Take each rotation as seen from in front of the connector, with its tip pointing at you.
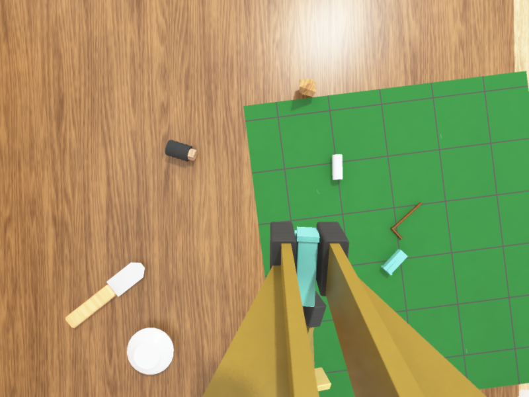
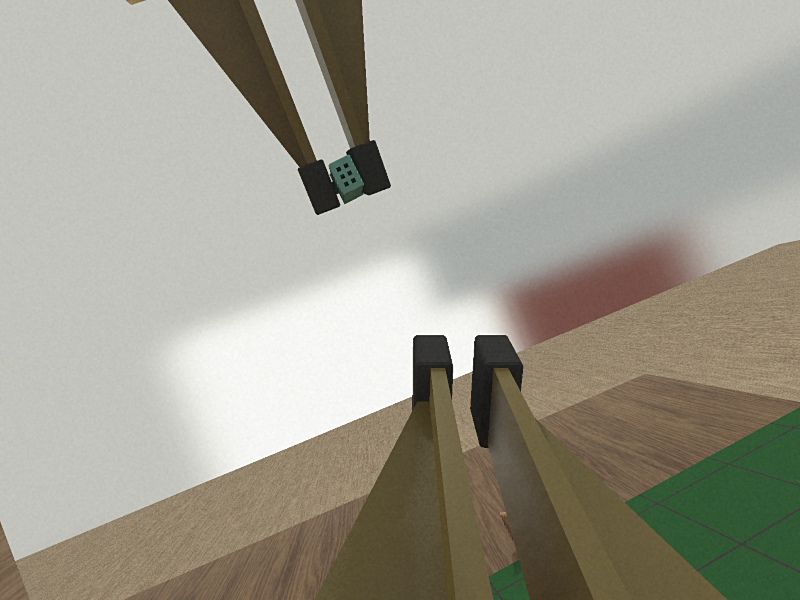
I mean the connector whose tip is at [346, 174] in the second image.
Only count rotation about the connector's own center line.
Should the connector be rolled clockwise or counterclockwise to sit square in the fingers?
clockwise

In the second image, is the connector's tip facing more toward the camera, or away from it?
toward

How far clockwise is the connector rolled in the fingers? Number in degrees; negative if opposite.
-6
